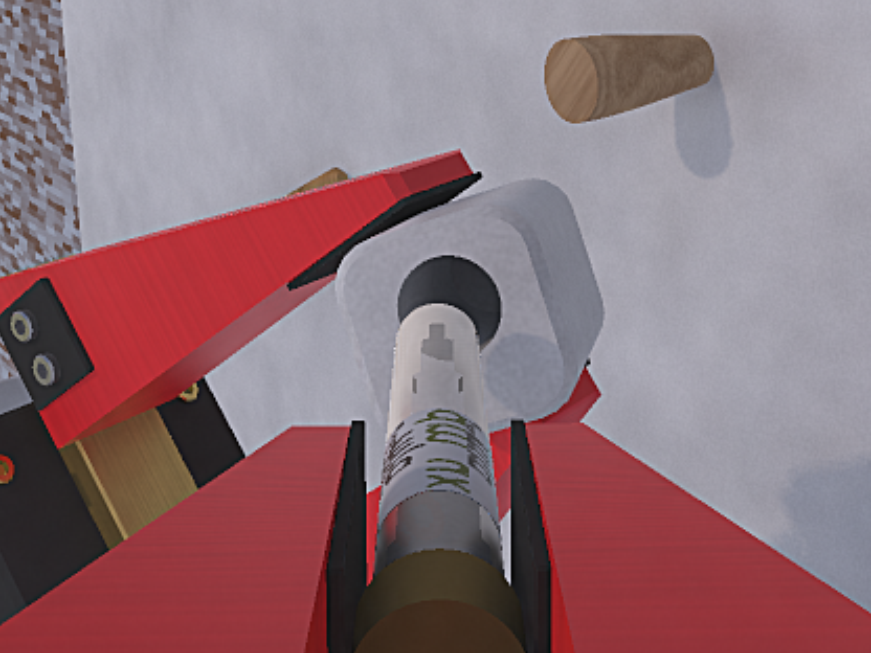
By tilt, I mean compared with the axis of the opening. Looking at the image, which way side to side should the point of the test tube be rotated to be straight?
Right
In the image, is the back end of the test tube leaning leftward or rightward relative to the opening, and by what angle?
Rightward, 11°
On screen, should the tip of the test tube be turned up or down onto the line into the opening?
down
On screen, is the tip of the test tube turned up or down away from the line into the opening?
up
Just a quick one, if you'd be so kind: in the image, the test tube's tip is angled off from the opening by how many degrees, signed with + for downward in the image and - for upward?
-5°
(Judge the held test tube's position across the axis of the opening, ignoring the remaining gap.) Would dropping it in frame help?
No
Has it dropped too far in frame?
Yes
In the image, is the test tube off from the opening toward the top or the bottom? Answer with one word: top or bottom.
bottom
